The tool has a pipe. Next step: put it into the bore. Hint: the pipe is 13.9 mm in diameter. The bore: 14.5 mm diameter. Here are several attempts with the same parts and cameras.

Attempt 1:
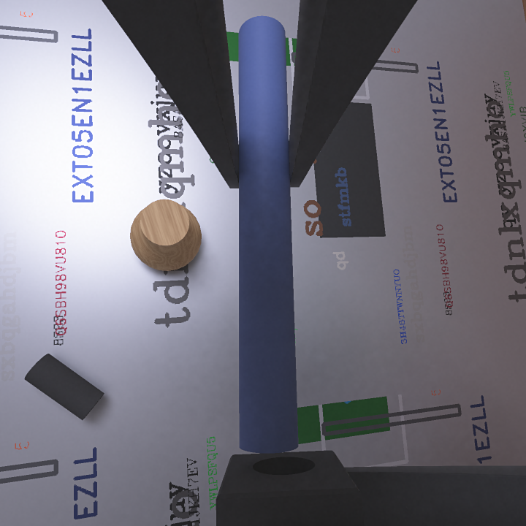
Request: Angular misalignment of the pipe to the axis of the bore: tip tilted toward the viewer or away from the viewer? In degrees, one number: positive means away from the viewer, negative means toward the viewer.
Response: 0
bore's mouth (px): [283, 465]

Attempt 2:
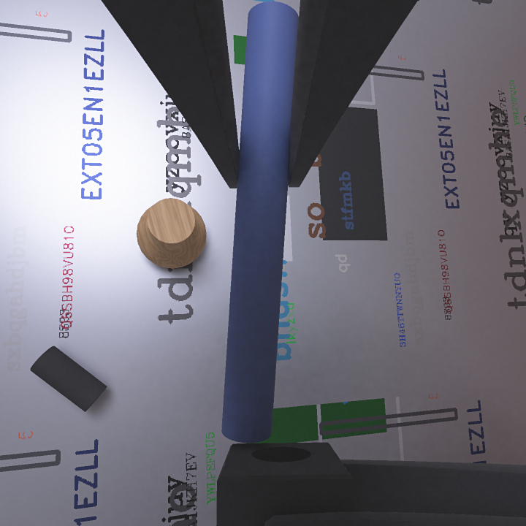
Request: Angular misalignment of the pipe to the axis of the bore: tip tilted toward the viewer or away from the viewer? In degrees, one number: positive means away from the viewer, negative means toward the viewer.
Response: 14
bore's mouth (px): [281, 453]

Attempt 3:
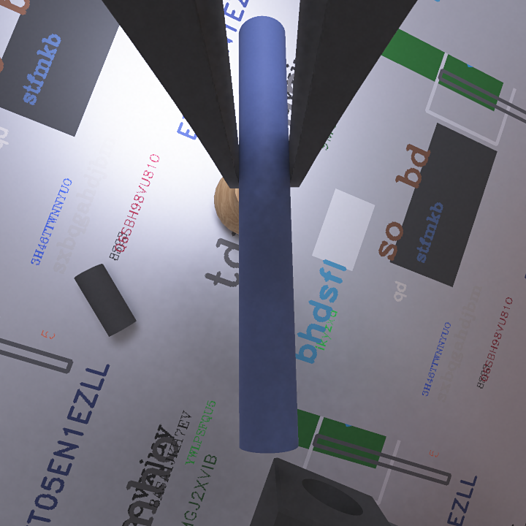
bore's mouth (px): [331, 495]

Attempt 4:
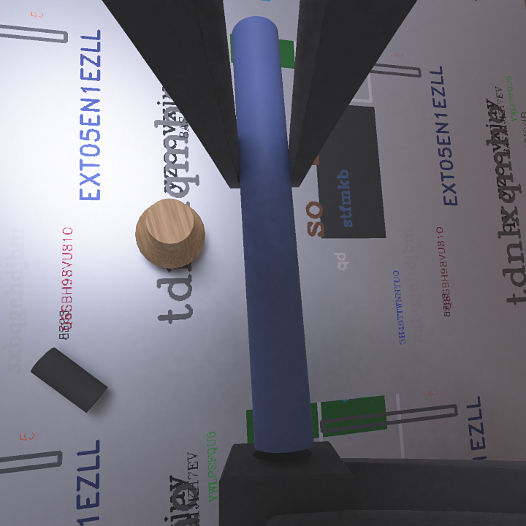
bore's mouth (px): [282, 453]

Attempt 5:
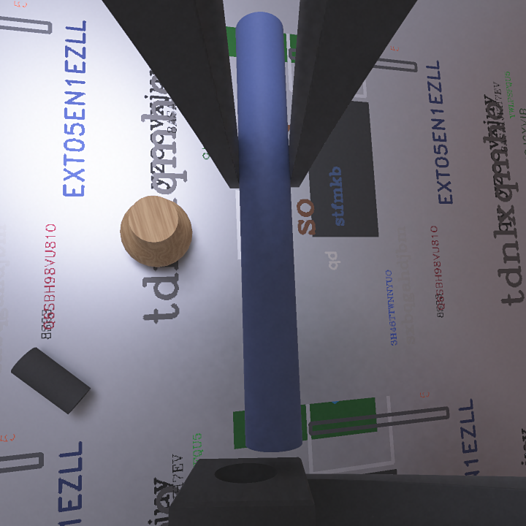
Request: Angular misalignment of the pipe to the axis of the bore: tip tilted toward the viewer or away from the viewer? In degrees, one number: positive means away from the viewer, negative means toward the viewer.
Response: 2
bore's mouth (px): [246, 472]

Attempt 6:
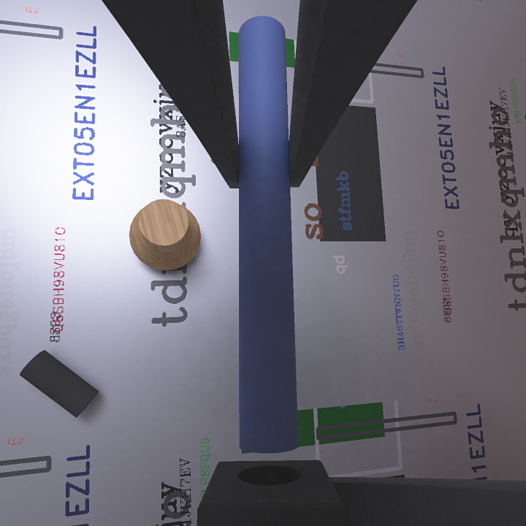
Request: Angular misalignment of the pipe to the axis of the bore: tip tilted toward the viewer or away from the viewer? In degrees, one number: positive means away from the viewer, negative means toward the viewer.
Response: 0
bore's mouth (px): [269, 474]

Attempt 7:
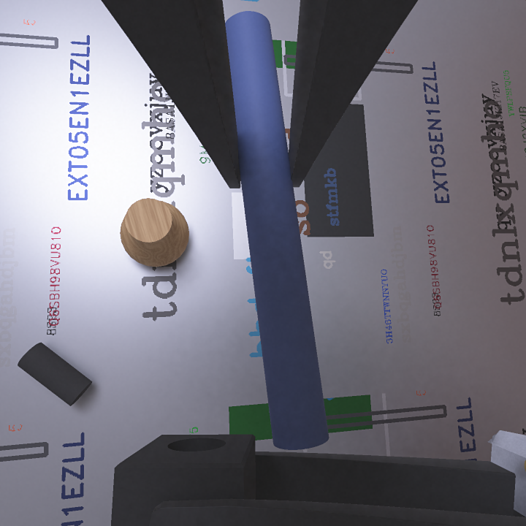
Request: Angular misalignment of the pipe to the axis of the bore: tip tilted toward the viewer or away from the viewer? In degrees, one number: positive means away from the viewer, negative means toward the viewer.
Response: 4
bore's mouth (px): [197, 444]

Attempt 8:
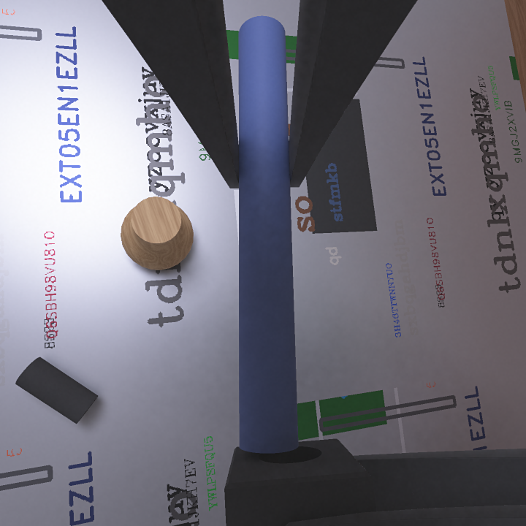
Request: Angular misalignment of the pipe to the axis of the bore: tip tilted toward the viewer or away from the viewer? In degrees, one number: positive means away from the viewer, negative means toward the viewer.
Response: 0
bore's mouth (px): [289, 454]
